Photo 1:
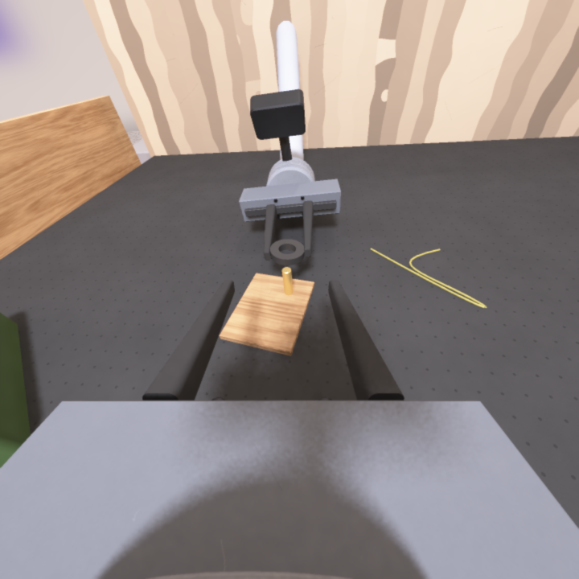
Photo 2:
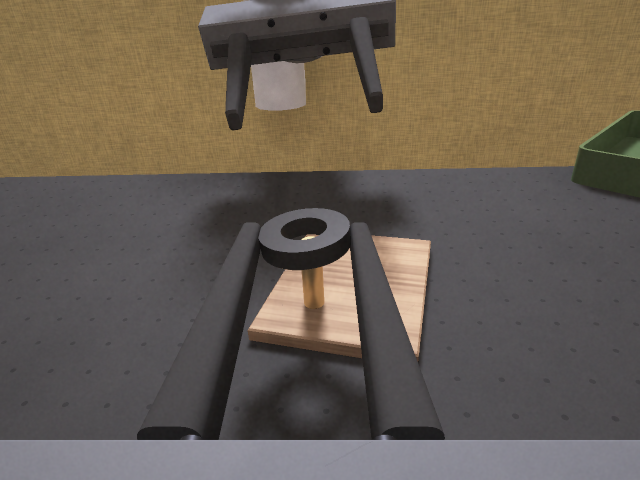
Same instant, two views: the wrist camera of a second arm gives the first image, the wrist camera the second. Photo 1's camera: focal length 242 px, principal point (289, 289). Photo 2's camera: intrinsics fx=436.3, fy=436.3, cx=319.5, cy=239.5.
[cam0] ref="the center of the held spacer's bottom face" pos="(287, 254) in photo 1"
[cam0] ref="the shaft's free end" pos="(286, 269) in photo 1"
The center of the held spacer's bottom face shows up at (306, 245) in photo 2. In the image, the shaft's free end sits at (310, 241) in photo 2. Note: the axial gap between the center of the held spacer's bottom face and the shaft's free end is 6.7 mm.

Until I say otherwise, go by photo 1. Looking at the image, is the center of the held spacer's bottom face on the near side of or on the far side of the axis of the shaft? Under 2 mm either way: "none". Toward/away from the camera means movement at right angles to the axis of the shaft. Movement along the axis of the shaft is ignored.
Far side
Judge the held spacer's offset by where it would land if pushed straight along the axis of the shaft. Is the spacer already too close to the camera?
No
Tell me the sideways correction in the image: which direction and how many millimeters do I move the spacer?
Left, 2.3 mm
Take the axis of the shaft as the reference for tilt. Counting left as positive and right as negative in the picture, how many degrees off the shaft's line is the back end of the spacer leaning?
-4°
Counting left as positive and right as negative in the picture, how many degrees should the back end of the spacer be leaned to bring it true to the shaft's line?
4°
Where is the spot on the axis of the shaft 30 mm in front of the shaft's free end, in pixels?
(284, 244)
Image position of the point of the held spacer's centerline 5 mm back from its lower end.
(287, 250)
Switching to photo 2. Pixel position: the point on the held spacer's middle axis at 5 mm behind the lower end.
(304, 234)
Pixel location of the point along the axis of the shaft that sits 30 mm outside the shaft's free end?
(305, 173)
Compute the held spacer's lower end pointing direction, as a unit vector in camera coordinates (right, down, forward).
[0.11, 0.87, 0.49]
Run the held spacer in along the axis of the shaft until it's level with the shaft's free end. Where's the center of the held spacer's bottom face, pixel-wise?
(307, 260)
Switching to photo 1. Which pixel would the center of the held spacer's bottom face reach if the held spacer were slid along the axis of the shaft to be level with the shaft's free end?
(287, 260)
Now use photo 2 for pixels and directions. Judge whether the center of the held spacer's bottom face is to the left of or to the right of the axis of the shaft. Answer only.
Left
